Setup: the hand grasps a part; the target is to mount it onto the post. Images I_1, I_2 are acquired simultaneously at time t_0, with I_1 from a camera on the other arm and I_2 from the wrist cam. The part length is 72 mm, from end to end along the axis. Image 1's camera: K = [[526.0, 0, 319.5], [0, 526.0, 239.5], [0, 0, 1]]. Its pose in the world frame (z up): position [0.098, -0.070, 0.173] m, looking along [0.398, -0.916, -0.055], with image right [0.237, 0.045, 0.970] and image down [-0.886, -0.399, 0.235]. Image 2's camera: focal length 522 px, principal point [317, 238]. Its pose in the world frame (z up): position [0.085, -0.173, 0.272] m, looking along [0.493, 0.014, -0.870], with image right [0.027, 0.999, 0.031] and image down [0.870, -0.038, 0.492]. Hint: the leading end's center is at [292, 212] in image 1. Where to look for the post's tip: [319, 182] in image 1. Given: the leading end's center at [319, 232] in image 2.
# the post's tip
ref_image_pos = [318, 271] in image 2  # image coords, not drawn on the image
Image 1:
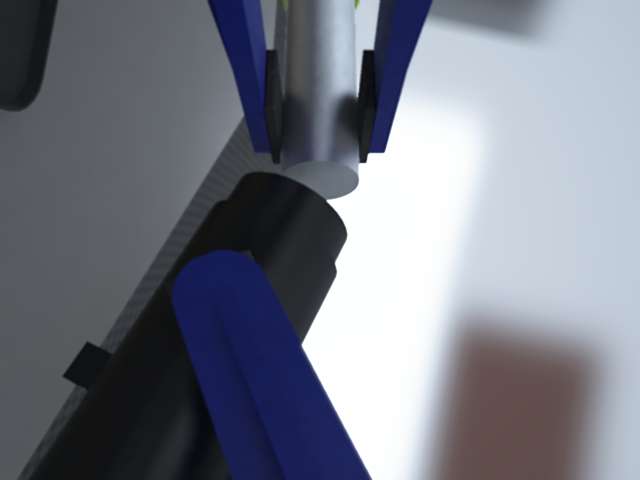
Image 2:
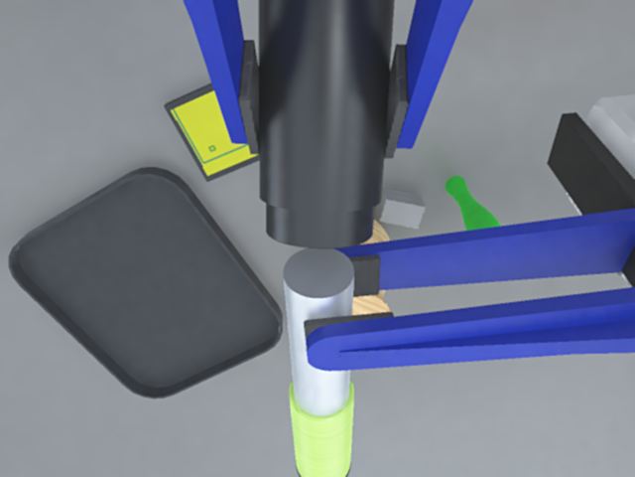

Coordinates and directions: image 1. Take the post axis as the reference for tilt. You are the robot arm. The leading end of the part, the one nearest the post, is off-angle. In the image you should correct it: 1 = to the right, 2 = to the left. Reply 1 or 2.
2

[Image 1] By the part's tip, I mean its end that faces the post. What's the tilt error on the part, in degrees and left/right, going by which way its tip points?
25° right

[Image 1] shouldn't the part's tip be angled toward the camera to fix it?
yes

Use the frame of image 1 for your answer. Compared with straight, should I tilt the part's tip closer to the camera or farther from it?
Closer to the camera.

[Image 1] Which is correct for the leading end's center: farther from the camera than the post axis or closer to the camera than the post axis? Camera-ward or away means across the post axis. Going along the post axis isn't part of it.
Closer

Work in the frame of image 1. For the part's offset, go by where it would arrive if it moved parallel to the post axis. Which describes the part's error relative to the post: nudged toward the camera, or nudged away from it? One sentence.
It's nudged toward the camera.

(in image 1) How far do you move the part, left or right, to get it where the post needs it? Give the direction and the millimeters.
5.7 mm right

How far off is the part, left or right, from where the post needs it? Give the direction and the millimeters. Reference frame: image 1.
5.7 mm left

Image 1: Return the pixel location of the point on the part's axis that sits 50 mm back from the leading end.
[160, 437]

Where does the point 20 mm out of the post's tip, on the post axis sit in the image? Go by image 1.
[319, 267]

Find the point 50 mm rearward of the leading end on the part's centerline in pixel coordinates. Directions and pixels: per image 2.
[325, 10]

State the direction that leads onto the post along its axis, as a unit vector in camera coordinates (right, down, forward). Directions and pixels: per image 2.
[0.02, 0.73, 0.68]

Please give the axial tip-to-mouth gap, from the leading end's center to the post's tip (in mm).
7.9 mm

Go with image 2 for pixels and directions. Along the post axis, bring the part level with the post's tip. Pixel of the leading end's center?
[319, 254]

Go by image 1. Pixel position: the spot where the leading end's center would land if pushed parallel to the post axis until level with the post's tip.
[293, 180]
